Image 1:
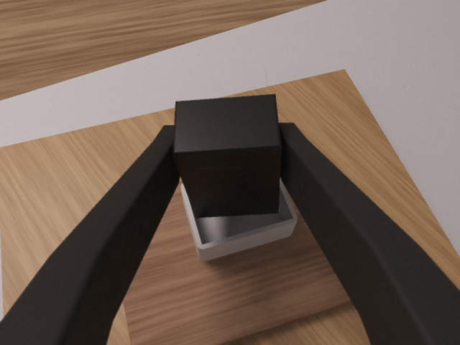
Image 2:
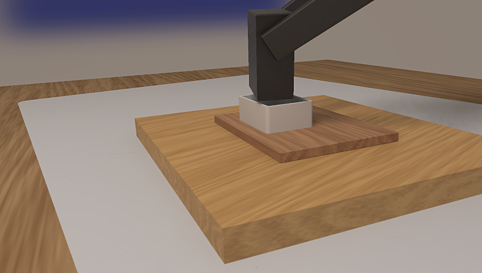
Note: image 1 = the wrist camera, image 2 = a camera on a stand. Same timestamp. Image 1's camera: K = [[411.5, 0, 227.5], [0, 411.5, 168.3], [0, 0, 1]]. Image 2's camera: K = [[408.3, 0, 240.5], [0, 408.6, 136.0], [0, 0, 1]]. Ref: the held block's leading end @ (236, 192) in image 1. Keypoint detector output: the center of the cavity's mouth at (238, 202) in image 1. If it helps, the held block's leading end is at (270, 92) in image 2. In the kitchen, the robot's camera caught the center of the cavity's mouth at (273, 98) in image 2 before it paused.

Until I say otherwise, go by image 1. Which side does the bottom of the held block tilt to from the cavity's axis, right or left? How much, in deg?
right, 6 deg

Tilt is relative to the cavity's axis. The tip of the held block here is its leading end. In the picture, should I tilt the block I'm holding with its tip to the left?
Yes

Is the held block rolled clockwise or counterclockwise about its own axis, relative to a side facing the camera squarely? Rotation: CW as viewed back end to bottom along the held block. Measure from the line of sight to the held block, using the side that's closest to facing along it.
clockwise

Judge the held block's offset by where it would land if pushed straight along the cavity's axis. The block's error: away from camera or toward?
Away from the camera.

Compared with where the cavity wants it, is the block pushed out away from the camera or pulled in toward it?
Pushed out

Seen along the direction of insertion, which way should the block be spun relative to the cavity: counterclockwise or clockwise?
It should be spun counterclockwise.

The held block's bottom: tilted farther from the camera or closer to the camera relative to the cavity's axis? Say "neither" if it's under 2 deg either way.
neither

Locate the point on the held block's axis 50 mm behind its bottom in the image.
(227, 133)

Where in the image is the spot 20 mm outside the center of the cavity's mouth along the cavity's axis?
(239, 182)

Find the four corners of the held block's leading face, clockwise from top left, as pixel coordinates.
(198, 174), (272, 169), (276, 212), (198, 217)

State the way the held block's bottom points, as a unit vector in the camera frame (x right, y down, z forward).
[0.09, 0.51, 0.86]

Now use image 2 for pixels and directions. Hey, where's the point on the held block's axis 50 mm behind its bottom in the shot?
(269, 21)

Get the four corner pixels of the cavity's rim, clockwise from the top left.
(241, 96), (278, 91), (309, 100), (268, 106)

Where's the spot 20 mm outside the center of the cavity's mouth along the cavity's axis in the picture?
(273, 70)

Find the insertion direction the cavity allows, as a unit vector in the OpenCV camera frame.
[0.04, 0.96, 0.27]

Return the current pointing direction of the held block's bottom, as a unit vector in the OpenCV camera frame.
[0.03, 0.93, 0.37]

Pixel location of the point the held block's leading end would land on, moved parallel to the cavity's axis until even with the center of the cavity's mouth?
(270, 98)

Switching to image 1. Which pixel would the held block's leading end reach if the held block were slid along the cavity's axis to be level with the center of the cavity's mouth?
(236, 196)
